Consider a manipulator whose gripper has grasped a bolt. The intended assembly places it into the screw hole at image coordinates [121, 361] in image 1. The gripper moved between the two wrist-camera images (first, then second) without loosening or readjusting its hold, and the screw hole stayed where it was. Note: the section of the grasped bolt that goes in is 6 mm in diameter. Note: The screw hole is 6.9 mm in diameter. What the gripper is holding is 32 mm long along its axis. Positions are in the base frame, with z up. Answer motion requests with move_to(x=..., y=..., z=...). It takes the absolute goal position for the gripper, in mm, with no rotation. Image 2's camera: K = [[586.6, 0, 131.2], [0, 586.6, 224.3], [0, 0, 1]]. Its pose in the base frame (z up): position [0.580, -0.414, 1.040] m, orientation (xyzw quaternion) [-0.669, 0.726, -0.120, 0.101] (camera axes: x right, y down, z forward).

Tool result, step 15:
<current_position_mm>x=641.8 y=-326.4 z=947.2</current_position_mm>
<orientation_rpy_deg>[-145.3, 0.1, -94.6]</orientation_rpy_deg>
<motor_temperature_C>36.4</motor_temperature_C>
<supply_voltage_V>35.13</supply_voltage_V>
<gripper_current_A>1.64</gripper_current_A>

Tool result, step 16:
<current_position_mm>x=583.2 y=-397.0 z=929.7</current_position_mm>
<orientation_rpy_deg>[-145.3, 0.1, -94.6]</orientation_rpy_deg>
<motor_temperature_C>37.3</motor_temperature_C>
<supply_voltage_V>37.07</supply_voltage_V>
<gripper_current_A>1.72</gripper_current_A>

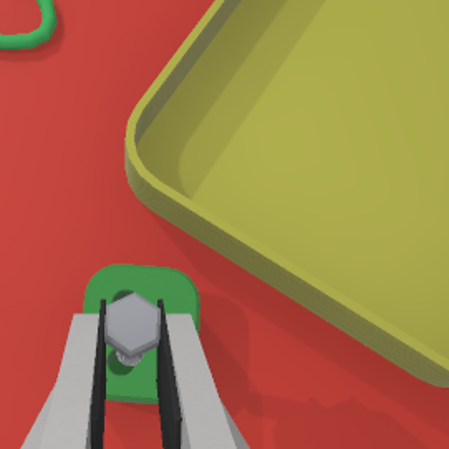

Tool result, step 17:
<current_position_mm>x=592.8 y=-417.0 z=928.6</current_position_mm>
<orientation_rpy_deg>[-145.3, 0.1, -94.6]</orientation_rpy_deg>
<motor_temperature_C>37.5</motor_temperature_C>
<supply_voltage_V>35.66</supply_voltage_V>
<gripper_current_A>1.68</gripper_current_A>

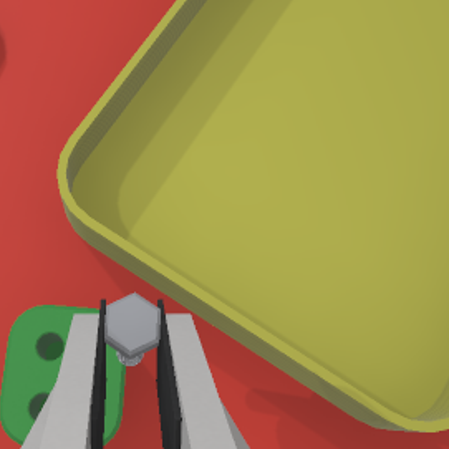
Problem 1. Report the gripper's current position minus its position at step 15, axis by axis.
x=-49.0 y=-90.6 z=-18.6

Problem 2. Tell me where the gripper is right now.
x=592.8 y=-417.0 z=928.6

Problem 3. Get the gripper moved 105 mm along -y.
move_to(x=592.8, y=-522.0, z=928.6)

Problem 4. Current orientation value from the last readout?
[-145.3, 0.1, -94.6]
